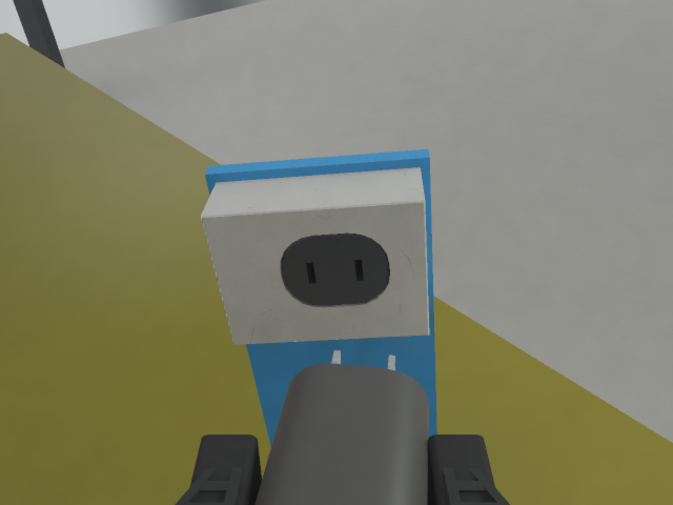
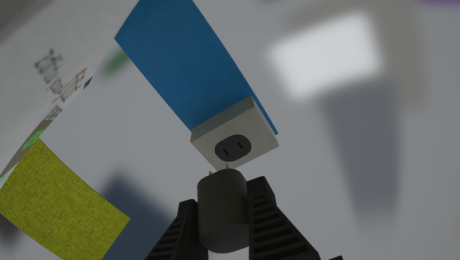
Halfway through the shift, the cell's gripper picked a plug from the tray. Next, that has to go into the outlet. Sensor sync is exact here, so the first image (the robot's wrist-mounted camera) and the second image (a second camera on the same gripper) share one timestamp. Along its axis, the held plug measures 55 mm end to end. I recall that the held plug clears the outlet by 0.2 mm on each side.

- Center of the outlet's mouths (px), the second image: [233, 148]
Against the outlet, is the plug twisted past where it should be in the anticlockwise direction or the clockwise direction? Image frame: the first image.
clockwise
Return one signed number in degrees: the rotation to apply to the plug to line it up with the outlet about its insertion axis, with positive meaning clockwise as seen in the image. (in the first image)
-6
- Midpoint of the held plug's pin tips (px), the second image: [220, 170]
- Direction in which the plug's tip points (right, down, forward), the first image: [0.13, -0.54, 0.83]
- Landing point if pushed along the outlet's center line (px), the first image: [365, 294]
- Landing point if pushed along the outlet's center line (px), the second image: [219, 146]
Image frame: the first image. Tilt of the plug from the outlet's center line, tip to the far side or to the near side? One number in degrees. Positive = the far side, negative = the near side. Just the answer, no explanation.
0
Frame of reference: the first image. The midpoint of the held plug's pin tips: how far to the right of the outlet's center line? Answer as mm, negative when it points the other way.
8
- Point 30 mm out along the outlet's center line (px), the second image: [235, 176]
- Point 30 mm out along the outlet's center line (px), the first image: [328, 347]
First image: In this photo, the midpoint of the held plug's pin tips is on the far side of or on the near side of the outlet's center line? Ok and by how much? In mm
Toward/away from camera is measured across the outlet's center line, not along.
Far side, 7 mm
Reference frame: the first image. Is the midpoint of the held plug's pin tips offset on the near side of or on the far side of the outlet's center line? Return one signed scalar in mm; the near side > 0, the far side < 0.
-7
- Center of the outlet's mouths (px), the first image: [335, 271]
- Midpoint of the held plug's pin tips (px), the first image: [364, 362]
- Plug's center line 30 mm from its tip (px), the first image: [349, 466]
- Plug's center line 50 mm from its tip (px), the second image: [229, 232]
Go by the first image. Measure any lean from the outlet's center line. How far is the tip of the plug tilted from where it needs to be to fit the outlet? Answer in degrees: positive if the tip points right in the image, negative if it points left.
+5°
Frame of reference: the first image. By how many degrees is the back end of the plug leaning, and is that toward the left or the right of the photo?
5°, toward the left.
